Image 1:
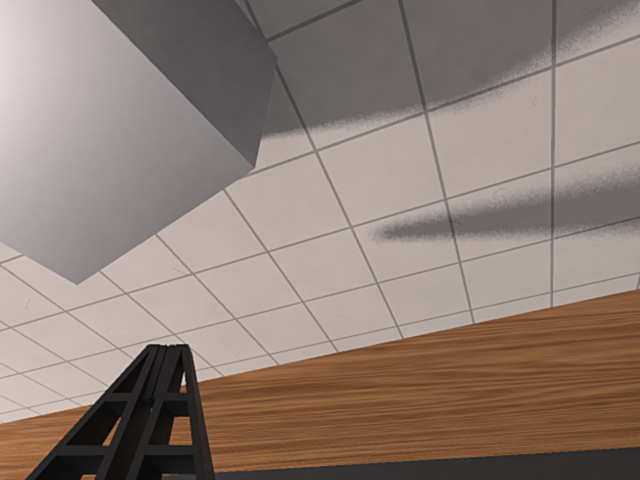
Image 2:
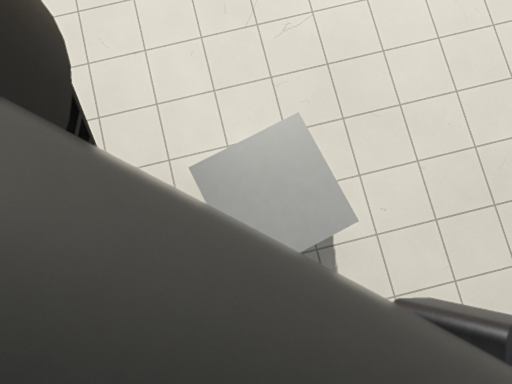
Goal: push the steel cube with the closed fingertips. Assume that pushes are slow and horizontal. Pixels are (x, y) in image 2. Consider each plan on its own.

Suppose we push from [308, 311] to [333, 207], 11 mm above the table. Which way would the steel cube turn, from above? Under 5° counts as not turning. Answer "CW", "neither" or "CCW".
CCW

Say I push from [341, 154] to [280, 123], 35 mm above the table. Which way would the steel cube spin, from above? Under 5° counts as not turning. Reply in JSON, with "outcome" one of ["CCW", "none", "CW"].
{"outcome": "CCW"}
